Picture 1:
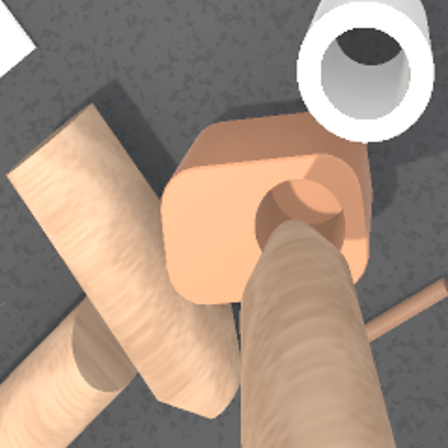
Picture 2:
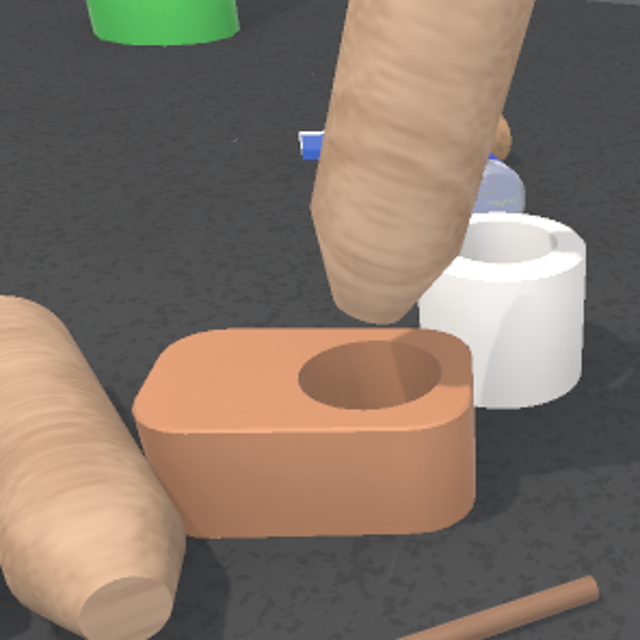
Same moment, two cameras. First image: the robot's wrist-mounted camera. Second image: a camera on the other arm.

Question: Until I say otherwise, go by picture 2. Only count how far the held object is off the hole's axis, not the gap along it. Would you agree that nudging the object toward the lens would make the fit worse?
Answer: No

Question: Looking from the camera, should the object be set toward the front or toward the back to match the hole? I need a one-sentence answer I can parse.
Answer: It should be set toward the front.

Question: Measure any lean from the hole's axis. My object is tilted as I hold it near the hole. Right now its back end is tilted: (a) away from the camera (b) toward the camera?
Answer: b

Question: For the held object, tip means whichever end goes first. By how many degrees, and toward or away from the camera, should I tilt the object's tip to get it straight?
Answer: 4 degrees, toward the camera.
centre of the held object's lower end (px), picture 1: (290, 245)
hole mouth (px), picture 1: (299, 226)
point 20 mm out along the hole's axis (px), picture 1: (284, 290)
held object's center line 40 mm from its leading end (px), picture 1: (312, 410)
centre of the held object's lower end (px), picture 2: (368, 305)
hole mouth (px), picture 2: (370, 373)
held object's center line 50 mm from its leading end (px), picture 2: (437, 20)
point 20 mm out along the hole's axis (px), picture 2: (359, 272)
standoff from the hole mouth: 11.8 mm
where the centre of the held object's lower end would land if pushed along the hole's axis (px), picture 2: (374, 362)
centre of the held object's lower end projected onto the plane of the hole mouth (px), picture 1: (299, 211)
